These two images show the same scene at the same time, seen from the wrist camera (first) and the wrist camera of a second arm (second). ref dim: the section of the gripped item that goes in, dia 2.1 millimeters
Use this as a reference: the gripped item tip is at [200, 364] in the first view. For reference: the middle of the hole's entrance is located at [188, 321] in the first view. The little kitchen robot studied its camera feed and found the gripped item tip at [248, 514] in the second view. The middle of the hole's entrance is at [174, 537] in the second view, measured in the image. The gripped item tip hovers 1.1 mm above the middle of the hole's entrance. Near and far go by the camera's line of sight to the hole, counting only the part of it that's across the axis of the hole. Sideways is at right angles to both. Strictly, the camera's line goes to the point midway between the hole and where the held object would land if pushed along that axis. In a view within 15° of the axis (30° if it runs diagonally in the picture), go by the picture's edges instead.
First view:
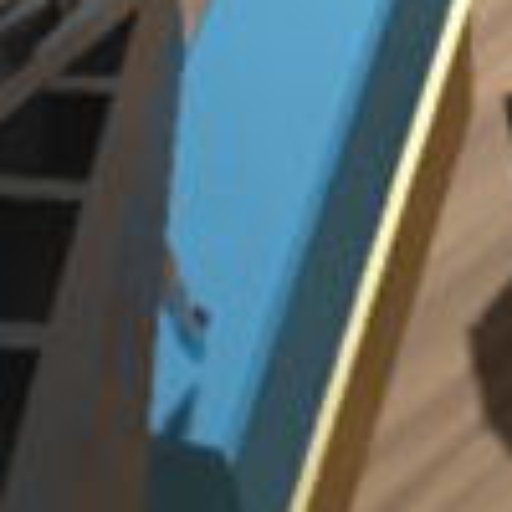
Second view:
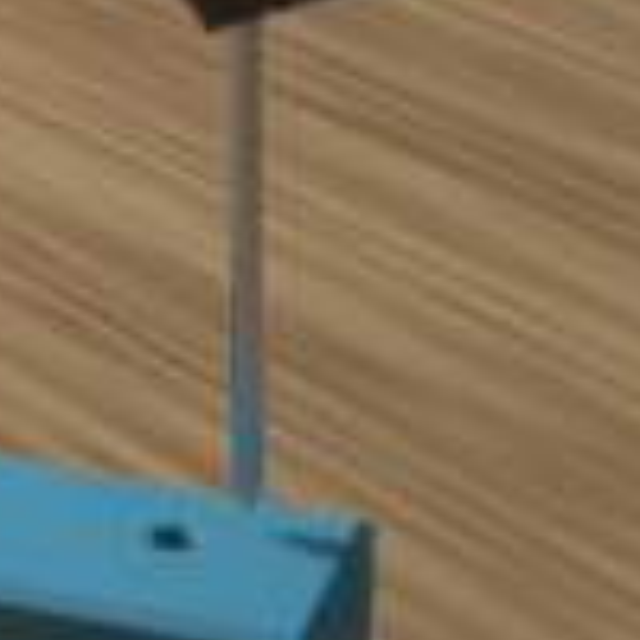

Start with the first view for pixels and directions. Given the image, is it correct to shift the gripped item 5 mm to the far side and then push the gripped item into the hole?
Not yet. Swing the gripped item's top 4° right and 3° to the near side, pivoting on its leading end. Then make that move, and guide it straight in.
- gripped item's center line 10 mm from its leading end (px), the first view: [173, 293]
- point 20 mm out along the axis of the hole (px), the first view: [153, 178]
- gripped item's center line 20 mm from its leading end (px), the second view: [245, 246]
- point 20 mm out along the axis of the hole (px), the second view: [178, 256]
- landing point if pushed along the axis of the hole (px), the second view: [248, 529]
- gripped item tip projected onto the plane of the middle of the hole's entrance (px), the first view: [202, 370]
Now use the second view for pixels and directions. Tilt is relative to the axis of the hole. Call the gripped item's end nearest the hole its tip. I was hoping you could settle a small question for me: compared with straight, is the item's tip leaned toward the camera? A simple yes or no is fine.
No
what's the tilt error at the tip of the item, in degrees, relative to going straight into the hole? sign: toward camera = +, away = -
-5°
